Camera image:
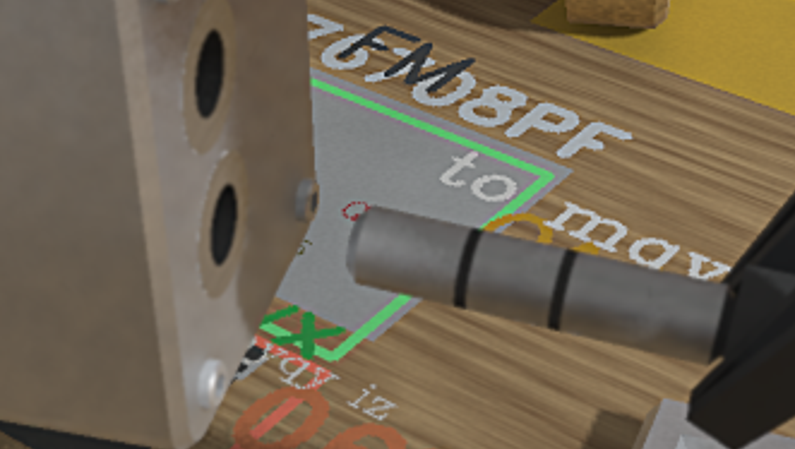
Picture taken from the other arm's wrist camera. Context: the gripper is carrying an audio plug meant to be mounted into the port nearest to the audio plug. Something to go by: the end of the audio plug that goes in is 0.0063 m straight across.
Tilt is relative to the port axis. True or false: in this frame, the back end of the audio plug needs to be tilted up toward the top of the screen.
True
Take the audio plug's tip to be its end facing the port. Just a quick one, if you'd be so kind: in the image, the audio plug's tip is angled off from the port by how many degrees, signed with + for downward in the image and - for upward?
-4°
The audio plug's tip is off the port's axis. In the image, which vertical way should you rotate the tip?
Down
